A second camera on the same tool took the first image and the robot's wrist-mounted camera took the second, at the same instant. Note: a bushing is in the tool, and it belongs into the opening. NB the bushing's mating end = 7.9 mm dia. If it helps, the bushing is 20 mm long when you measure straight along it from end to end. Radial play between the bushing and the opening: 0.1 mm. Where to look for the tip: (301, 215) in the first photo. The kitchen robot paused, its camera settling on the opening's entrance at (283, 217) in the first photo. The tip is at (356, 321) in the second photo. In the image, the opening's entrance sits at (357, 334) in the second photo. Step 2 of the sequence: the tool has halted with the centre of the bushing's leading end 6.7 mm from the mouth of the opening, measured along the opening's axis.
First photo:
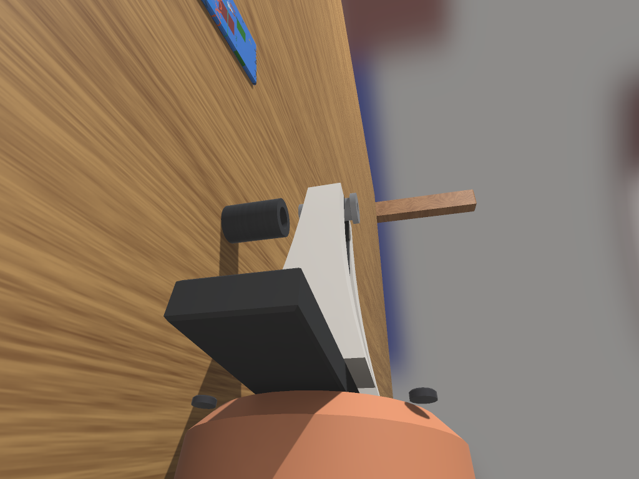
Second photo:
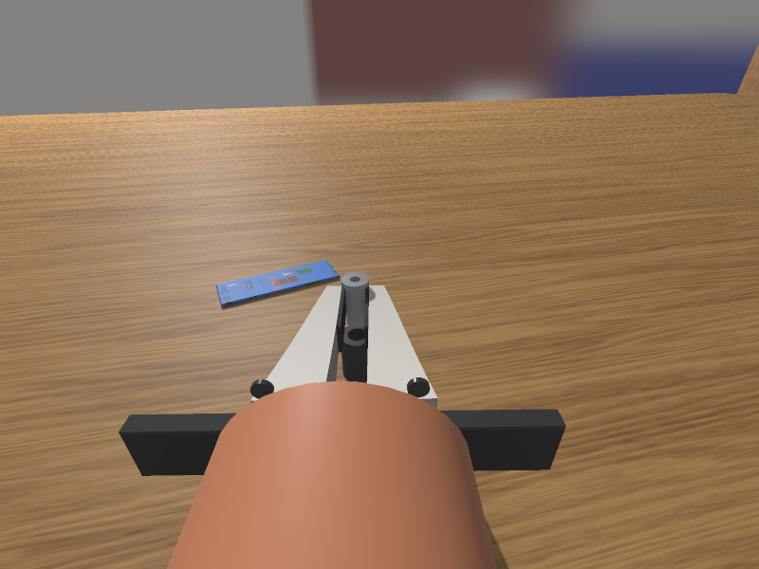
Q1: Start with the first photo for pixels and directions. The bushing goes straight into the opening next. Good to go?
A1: Yes. It's lined up and straight, so guide it straight in.
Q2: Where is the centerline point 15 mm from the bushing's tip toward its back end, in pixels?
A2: (342, 210)
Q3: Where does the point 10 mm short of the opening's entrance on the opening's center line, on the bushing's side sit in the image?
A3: (310, 214)
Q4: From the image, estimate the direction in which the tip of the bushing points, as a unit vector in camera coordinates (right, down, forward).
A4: [-0.97, 0.11, 0.20]
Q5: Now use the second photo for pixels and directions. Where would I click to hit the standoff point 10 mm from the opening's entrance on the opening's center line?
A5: (356, 315)
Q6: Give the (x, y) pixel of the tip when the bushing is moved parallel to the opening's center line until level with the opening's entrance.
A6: (357, 334)
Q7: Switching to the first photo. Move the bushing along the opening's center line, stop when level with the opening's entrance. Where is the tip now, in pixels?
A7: (283, 217)
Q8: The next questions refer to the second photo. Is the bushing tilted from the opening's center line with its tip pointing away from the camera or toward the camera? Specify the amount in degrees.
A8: 0.0 deg
